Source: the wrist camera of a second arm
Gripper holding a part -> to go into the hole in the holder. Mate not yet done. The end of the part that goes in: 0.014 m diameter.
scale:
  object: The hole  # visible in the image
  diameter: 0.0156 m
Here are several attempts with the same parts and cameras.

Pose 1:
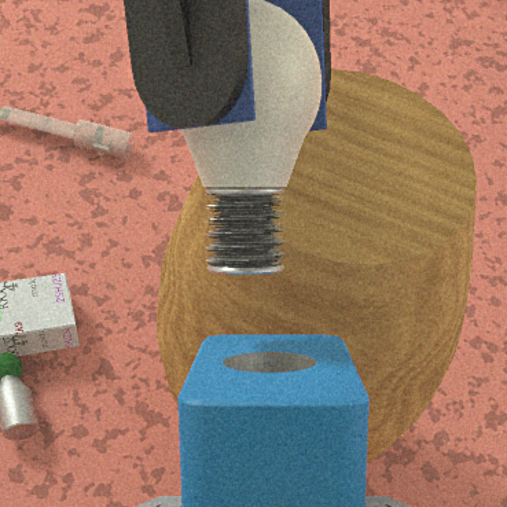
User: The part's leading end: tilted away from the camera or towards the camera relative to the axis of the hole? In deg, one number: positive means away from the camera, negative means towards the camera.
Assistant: 0
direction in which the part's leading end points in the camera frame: [0.00, 0.96, 0.28]

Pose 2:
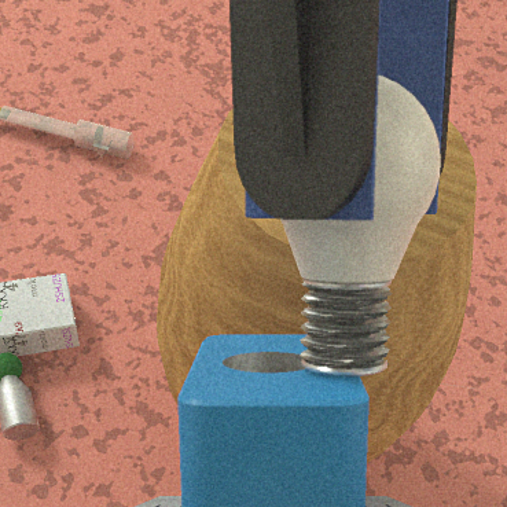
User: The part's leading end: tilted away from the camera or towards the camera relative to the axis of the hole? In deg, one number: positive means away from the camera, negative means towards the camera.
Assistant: 0
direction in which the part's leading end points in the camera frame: [-0.01, 0.96, 0.29]

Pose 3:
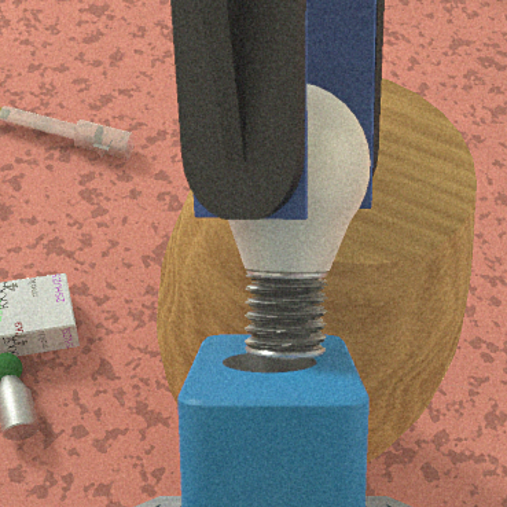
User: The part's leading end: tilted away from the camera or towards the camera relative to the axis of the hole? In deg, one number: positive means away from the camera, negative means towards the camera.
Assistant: -2
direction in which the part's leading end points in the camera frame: [-0.02, 0.97, 0.25]

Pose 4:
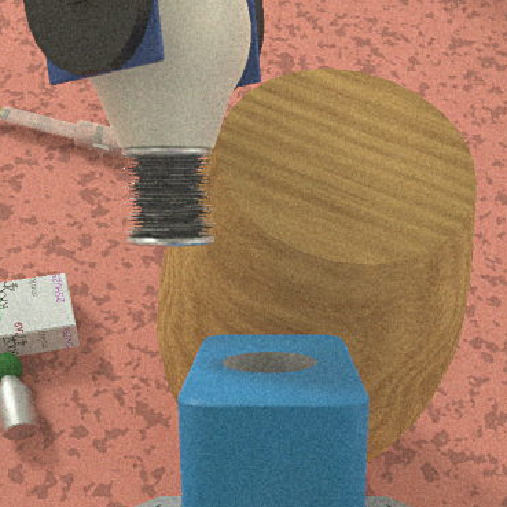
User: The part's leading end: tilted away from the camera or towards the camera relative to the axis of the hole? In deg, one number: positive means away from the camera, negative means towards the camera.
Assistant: 0
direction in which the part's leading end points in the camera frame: [0.00, 0.96, 0.29]

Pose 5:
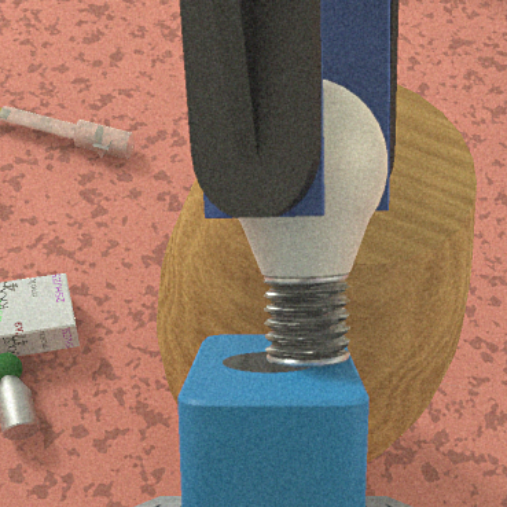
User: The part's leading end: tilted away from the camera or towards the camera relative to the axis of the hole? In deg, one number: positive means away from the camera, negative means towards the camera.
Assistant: -1
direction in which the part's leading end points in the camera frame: [0.03, 0.96, 0.26]

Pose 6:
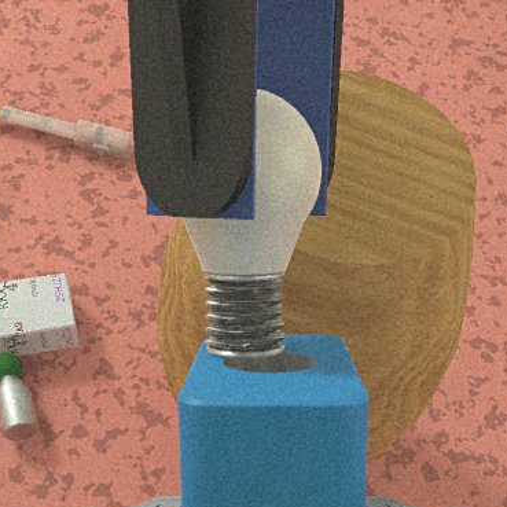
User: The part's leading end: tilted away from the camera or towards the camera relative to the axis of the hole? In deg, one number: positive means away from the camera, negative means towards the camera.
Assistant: 0
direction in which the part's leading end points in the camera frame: [0.00, 0.96, 0.28]

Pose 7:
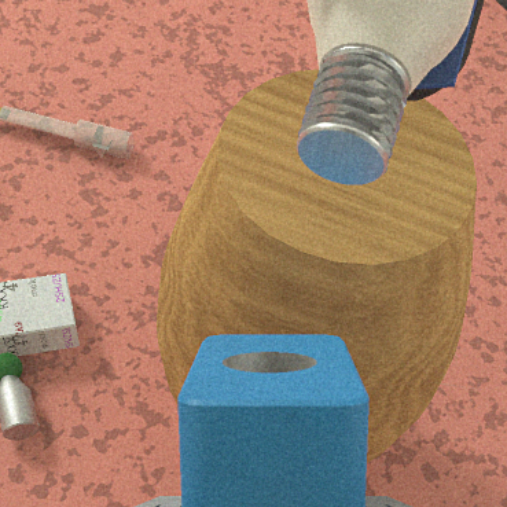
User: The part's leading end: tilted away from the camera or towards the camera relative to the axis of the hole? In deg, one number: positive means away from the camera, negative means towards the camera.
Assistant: -32
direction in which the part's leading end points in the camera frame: [-0.28, 0.93, -0.25]
